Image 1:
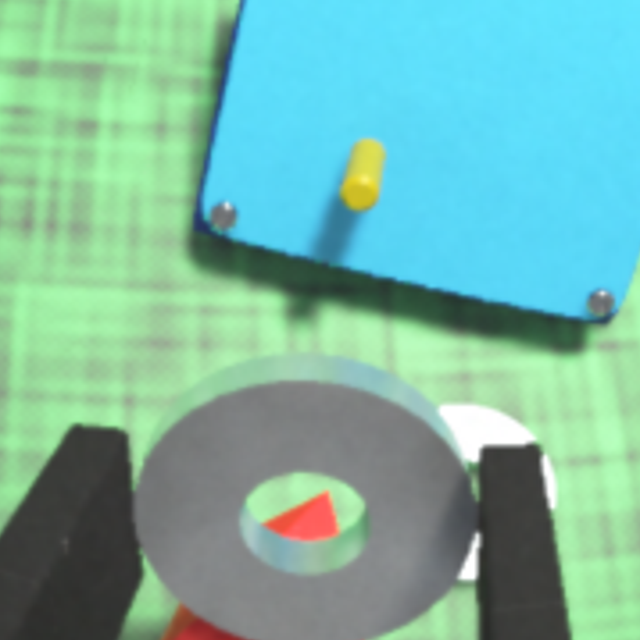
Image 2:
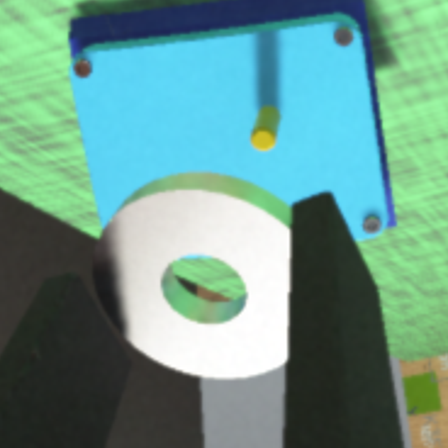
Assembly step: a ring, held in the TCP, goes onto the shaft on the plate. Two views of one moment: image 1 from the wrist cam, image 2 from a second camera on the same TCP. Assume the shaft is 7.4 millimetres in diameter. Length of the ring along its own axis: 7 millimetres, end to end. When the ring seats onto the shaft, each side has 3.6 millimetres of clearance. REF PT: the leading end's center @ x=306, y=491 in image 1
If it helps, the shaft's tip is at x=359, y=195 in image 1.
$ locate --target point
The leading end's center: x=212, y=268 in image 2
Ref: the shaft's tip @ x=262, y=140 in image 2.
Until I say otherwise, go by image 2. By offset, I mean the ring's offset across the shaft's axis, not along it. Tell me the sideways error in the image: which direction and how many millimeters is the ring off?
Left, 3 mm

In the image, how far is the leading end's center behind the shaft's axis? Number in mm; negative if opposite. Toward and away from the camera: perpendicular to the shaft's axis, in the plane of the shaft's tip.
-4

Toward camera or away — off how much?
4 mm toward the camera.
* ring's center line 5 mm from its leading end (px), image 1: x=305, y=514
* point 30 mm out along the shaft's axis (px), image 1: x=346, y=261
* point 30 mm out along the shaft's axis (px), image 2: x=253, y=177
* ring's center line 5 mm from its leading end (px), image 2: x=206, y=283
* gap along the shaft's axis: 88 mm
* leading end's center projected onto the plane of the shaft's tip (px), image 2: x=256, y=124
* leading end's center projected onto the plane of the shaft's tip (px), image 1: x=358, y=219
